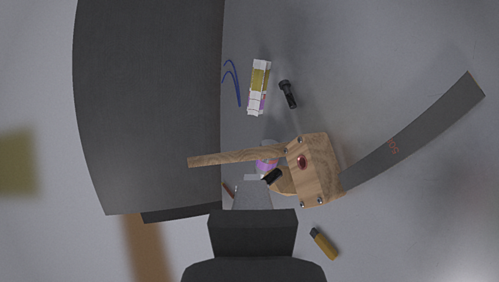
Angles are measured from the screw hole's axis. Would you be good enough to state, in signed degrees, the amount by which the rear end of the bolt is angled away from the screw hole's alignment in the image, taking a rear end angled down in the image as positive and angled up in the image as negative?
+23°
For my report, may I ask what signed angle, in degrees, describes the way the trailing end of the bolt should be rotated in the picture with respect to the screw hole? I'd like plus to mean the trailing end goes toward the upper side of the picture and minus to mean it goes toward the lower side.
+23°
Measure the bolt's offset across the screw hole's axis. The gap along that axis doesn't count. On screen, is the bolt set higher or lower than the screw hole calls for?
lower
